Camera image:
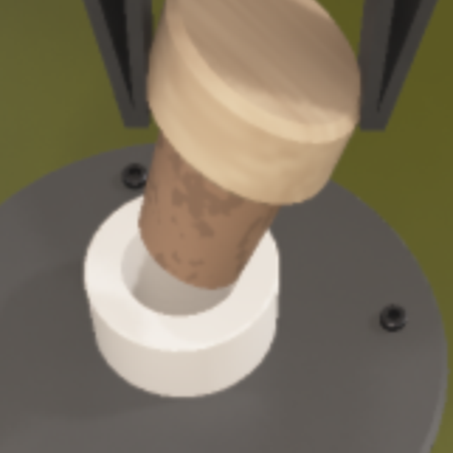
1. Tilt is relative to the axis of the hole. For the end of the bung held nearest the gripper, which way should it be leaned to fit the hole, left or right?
left
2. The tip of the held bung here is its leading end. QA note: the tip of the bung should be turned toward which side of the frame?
Right
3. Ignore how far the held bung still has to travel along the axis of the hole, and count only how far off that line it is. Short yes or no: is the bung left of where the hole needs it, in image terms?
No
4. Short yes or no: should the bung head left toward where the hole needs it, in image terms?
Yes
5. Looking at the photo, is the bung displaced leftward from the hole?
No
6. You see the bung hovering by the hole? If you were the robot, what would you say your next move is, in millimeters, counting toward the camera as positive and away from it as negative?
-7 mm
